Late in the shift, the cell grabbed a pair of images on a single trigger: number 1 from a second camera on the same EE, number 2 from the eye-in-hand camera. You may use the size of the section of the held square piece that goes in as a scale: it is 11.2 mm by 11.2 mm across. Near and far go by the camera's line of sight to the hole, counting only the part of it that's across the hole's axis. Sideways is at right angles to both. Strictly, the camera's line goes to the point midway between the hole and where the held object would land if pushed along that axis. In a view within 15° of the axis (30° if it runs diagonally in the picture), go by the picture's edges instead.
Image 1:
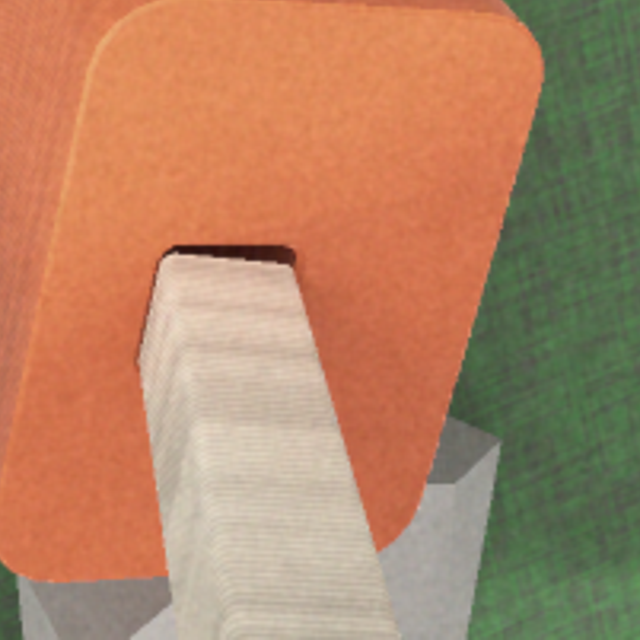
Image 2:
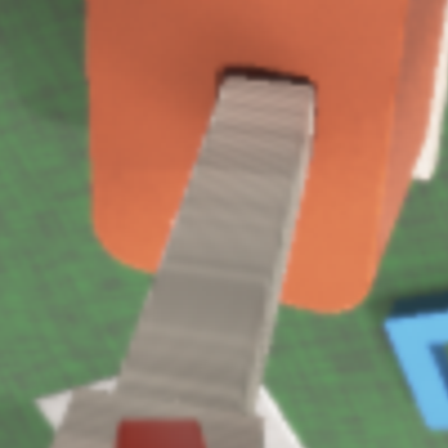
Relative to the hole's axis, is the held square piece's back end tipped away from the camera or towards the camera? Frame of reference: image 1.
towards
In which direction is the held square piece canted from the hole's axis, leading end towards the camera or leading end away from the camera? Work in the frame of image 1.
away
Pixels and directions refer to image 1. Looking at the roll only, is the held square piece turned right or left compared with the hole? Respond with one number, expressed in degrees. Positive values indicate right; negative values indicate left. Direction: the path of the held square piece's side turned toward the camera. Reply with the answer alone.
0
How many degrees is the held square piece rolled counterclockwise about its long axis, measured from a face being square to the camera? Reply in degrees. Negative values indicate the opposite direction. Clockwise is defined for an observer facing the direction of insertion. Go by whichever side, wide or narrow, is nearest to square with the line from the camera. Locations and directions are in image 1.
-22
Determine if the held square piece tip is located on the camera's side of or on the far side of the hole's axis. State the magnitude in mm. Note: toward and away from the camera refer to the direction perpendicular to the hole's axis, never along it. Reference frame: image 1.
0 mm
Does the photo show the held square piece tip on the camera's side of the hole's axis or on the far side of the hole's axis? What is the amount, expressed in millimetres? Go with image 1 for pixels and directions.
0 mm
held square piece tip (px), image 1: [216, 318]
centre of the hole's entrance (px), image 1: [220, 311]
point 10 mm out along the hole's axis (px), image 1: [255, 394]
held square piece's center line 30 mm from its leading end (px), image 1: [277, 601]
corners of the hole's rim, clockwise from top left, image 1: [167, 249], [302, 250], [271, 369], [138, 371]
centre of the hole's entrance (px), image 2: [264, 115]
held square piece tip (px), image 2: [267, 121]
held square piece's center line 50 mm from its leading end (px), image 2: [186, 405]
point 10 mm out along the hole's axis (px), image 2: [240, 154]
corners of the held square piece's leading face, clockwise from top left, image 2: [223, 77], [316, 86], [309, 165], [221, 154]
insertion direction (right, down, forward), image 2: [0.37, -0.50, 0.78]
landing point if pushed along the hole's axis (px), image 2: [269, 117]
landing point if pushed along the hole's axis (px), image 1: [213, 309]
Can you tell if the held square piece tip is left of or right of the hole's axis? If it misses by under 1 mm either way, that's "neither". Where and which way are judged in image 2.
neither
